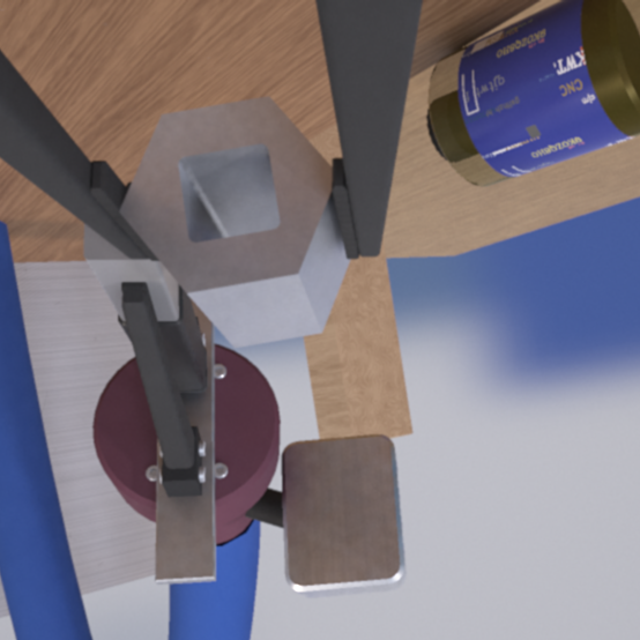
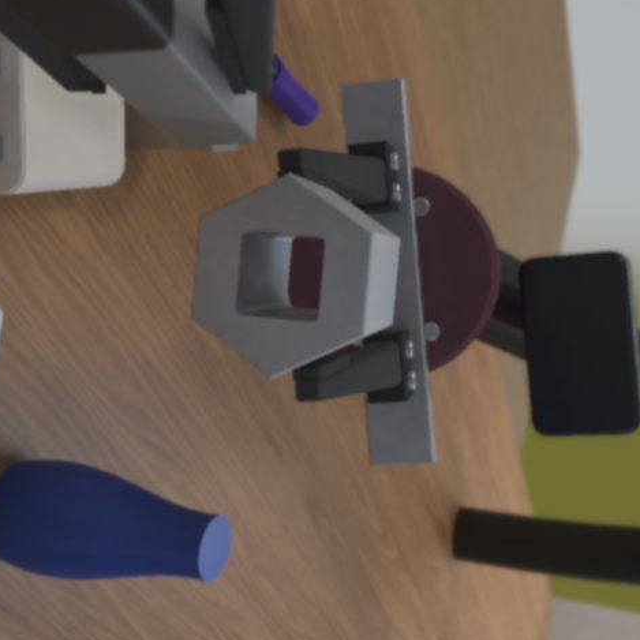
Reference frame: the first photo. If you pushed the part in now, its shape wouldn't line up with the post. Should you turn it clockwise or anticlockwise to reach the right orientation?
Turn it clockwise.
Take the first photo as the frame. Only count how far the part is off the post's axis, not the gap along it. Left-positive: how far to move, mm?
23.9 mm
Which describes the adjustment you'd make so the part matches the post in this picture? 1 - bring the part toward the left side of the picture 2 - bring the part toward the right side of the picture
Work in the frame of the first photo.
1
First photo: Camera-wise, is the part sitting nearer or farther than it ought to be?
nearer
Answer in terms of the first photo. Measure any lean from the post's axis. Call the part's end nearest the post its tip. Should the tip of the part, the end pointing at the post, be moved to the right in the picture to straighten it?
No
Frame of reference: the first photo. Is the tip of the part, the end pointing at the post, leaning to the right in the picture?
Yes
